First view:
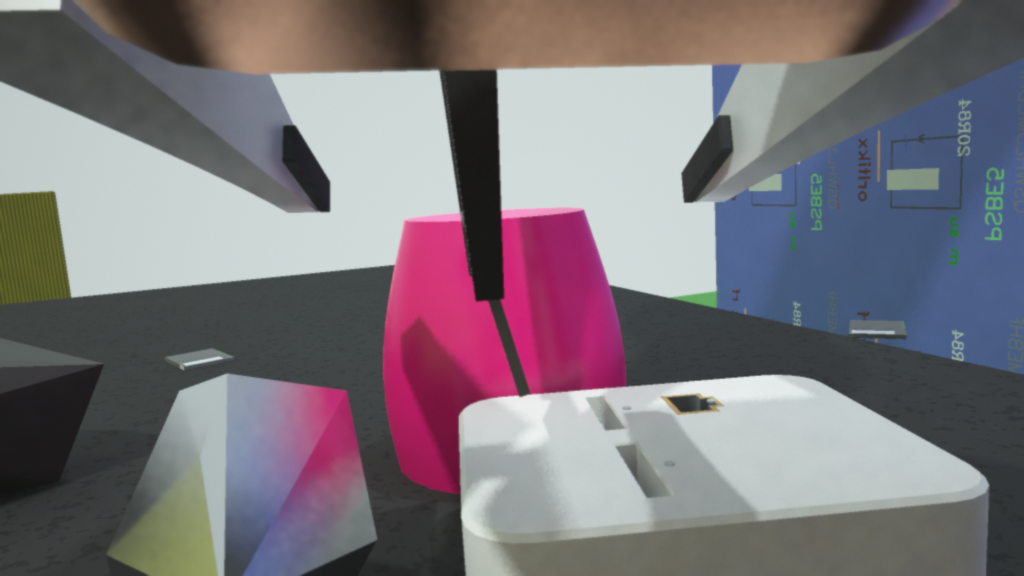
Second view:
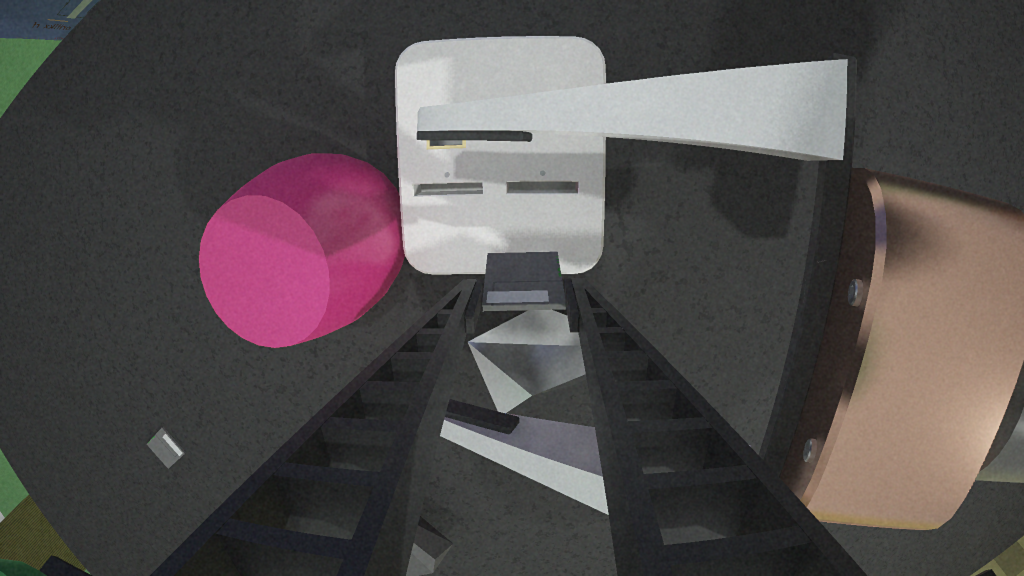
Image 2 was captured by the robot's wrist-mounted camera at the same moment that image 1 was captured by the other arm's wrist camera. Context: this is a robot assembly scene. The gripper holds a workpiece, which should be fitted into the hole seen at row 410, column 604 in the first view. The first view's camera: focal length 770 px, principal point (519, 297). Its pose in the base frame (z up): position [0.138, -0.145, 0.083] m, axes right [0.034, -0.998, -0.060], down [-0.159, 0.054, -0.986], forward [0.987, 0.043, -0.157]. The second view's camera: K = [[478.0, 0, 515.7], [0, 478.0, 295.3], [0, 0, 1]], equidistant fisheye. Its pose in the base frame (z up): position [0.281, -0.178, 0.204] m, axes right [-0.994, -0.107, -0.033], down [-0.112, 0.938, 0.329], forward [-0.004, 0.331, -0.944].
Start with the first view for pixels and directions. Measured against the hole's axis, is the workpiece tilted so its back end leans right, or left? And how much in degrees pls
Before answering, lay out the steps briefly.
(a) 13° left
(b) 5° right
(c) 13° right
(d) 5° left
Leading end at (518, 376)
10 mm back along its center line: (502, 327)
If it were straight, that would be at (515, 325)
The difference has a component of 12.5 px left
At about 5.35 px/mm, that's 12.5 / 5.35 = 2.3 mm
Its back end leans asin(2.3 / 10) = 13° that way, so its leading end points right
=> a
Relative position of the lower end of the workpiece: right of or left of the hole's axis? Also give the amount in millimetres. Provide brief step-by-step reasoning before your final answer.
Leading end at (518, 376), hole at (604, 410)
Gap along the axis ≈ 17.1 mm
Pushed straight in, it lands at (523, 463)
Its miss has a component of 82.3 px left
Scale that way ≈ 4.74 px/mm
Offset = 82.3 / 4.74 = 17.4 mm
=> 17.4 mm left
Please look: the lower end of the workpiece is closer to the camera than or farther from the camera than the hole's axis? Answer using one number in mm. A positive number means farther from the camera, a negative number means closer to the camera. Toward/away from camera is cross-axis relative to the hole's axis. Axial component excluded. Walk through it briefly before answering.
Leading end at (518, 376), hole at (604, 410)
Gap along the axis ≈ 17.1 mm
Pushed straight in, it lands at (523, 463)
Its miss has a component of 48.4 px closer to the camera
Scale that way ≈ 1.59 px/mm
Offset = 48.4 / 1.59 = 30.4 mm
=> -30.4
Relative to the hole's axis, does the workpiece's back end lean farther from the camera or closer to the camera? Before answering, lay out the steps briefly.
Leading end at (518, 376)
10 mm back along its center line: (502, 327)
If it were straight, that would be at (515, 325)
The difference has a component of 0.7 px closer to the camera
At about 1.1 px/mm, that's 0.7 / 1.1 = 0.6 mm
Its back end leans asin(0.6 / 10) = 3° that way, so its leading end points farther from the camera
=> closer
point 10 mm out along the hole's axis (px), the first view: (602, 368)
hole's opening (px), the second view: (447, 189)
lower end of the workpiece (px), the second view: (522, 254)
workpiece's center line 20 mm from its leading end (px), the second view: (523, 285)
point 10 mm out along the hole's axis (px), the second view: (442, 192)
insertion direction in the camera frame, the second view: [0.03, -0.33, 0.94]
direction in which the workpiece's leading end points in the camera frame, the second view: [0.00, -0.55, 0.84]
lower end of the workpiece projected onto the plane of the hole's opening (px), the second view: (523, 243)
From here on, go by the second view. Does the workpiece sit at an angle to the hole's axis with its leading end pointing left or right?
left
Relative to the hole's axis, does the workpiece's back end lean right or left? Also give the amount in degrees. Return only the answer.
2° right
